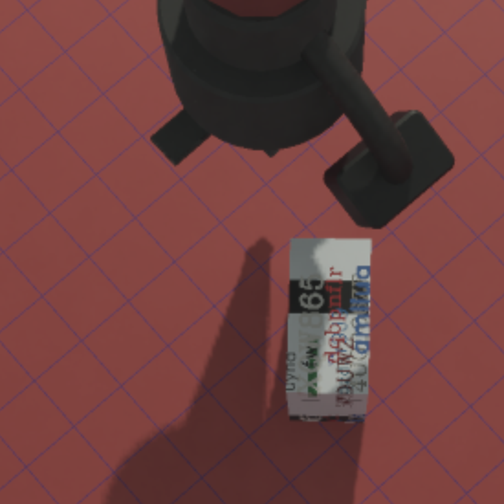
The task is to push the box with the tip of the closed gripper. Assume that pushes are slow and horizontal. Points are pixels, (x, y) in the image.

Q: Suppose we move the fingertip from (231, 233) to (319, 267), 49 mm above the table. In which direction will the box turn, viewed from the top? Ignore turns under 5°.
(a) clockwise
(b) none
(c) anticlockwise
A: a
